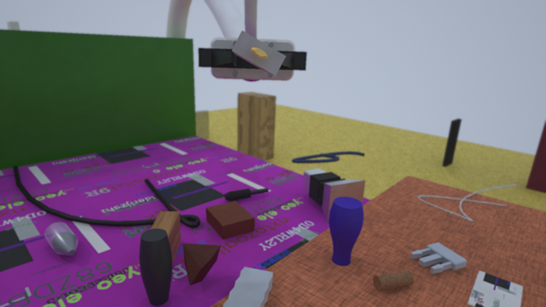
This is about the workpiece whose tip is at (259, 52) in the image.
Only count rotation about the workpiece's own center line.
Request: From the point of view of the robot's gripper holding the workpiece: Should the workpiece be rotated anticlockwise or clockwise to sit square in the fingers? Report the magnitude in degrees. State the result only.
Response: clockwise, 27.2°
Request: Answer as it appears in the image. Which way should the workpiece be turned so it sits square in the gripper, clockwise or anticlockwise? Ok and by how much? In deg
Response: anticlockwise, 27.2°
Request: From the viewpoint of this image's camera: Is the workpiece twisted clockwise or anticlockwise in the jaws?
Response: clockwise
